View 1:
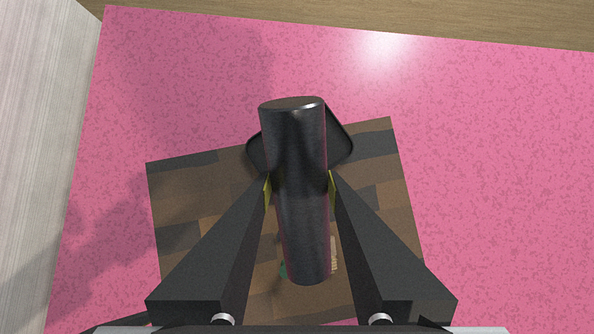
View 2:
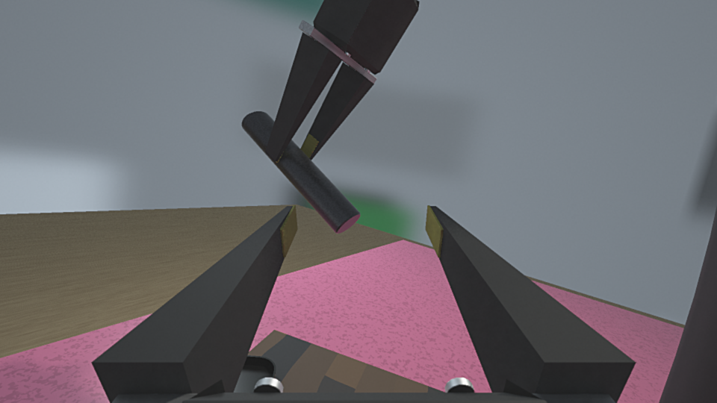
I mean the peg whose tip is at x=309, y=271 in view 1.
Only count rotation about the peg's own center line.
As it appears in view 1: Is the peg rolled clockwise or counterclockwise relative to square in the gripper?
Counterclockwise
